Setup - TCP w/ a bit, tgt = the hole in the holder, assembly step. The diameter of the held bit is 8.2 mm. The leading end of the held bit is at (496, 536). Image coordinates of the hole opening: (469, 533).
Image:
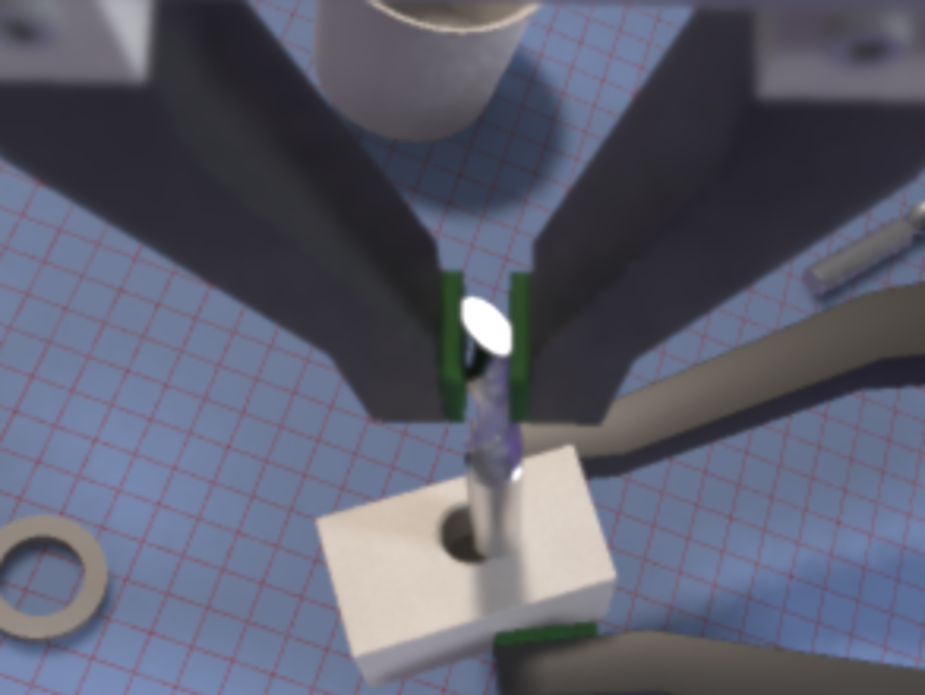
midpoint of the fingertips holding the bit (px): (488, 371)
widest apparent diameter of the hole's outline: 60 px
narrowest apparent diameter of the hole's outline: 57 px
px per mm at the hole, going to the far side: 6.0
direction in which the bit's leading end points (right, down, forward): [-0.03, 0.39, 0.92]
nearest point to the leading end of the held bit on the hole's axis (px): (469, 532)
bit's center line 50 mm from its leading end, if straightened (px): (491, 435)
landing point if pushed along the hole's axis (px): (496, 536)
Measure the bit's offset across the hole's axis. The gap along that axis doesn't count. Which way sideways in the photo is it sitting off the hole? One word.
right
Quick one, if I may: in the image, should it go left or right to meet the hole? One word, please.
left
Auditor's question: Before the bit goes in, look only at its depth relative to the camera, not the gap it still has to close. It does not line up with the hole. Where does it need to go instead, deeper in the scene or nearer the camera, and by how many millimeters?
Deeper in the scene, 1.0 mm
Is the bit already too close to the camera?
Yes
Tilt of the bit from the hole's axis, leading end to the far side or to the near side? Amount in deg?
near side, 4°
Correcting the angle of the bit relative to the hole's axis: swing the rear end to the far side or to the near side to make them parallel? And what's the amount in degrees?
near side, 4°
